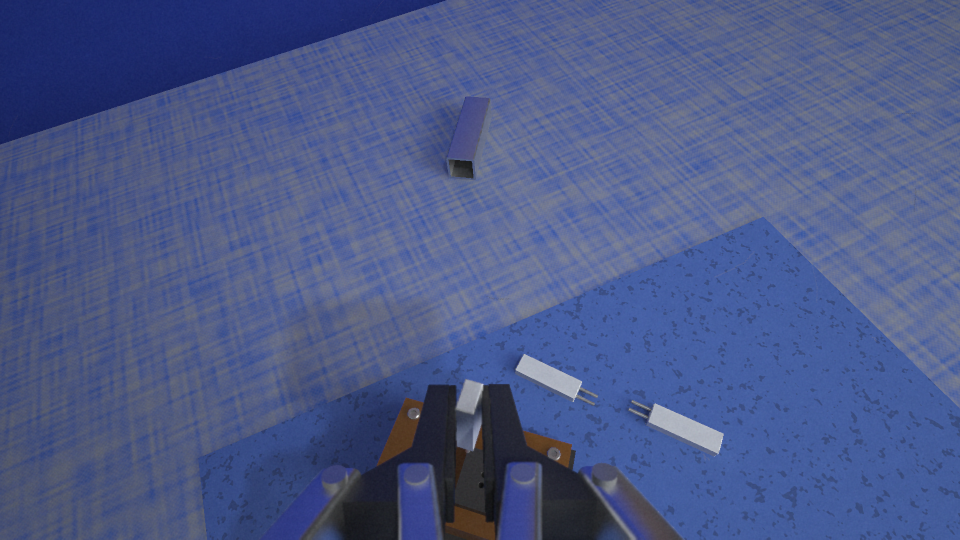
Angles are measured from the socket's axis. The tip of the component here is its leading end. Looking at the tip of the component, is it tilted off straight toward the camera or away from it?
Away

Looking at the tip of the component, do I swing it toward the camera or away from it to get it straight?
Toward

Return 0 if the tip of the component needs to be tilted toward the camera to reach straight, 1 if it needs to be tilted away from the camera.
0

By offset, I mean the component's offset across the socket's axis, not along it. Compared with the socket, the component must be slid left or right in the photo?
Right

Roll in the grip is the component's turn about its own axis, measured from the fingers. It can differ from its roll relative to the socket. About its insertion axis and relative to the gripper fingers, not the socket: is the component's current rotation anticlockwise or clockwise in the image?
clockwise

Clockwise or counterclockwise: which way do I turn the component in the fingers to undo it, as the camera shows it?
counterclockwise

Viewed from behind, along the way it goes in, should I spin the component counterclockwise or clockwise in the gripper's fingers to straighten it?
counterclockwise

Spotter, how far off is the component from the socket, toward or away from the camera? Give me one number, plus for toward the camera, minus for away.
-1.0 mm
